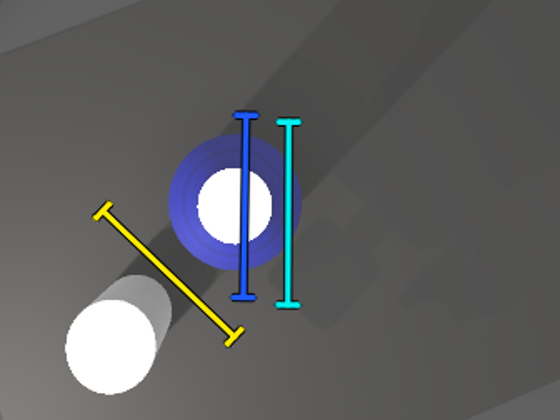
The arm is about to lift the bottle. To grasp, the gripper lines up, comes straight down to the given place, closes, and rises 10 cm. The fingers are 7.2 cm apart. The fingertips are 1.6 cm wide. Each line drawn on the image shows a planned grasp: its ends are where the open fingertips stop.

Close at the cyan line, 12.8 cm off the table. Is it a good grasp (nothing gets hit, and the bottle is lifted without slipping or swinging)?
No
